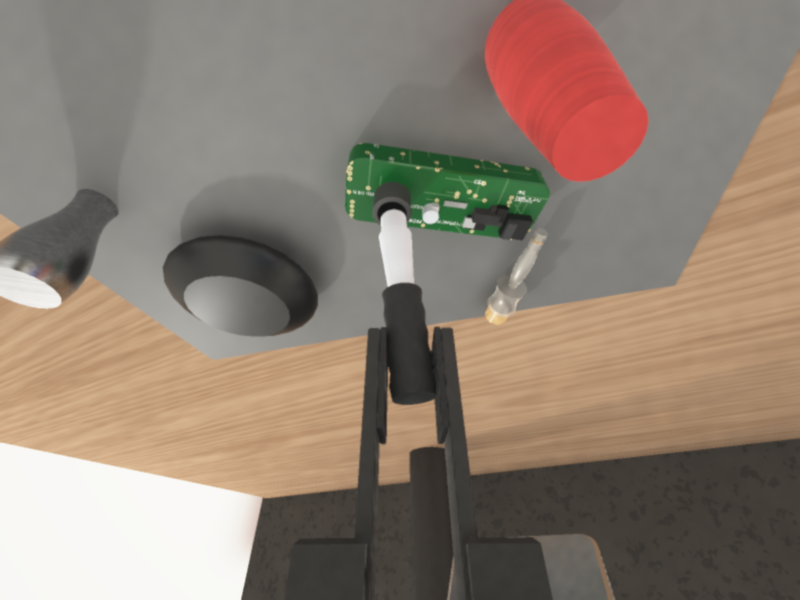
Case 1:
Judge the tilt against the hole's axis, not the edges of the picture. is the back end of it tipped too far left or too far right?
right

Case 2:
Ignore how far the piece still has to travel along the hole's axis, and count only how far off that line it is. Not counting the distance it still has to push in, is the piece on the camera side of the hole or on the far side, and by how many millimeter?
On the far side, 1 mm.

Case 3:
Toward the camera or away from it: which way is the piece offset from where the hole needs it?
Away

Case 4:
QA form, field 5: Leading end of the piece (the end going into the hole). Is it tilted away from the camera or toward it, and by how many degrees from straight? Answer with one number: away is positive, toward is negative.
-6.4°

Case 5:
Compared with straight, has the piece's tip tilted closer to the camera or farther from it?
Closer to the camera.
